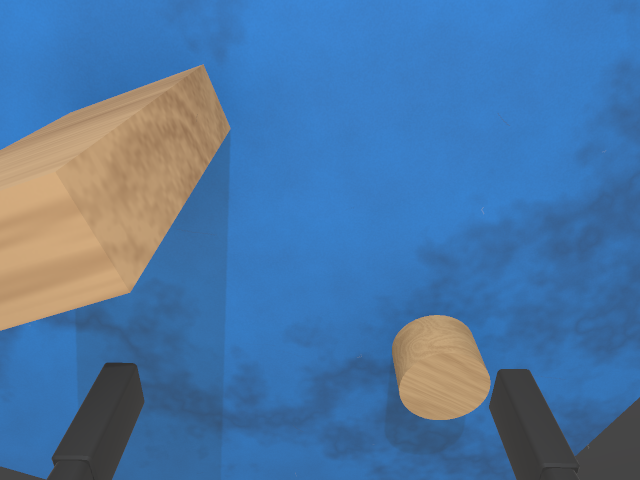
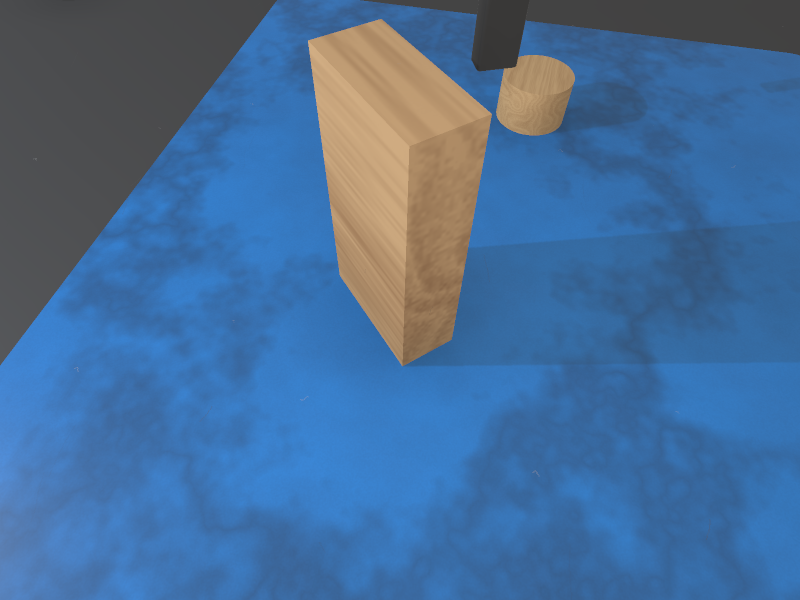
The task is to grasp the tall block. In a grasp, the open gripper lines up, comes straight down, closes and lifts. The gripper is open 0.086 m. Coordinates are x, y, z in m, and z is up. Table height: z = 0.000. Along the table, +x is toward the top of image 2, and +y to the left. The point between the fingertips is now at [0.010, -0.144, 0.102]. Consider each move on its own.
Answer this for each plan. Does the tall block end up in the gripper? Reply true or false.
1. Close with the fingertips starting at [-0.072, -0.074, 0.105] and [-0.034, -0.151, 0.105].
true
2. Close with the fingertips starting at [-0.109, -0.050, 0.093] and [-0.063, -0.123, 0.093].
false
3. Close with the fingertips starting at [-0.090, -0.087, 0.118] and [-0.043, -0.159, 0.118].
false
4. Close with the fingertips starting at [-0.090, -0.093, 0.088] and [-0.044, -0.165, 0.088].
true
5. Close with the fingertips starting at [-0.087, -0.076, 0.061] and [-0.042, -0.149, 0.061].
true
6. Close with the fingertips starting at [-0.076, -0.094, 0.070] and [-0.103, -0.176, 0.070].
false
